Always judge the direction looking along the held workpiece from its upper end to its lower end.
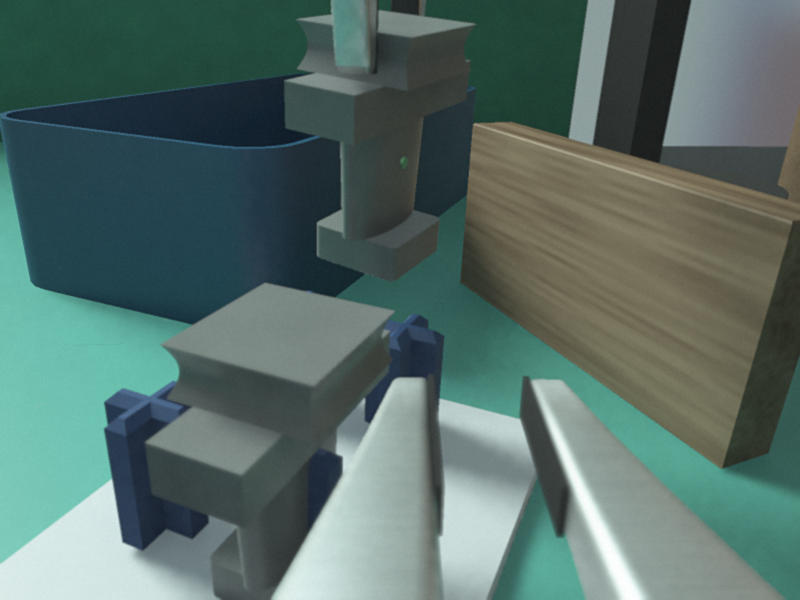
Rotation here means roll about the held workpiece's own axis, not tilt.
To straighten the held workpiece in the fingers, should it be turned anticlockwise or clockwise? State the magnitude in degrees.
18° anticlockwise
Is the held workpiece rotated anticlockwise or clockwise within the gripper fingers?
clockwise
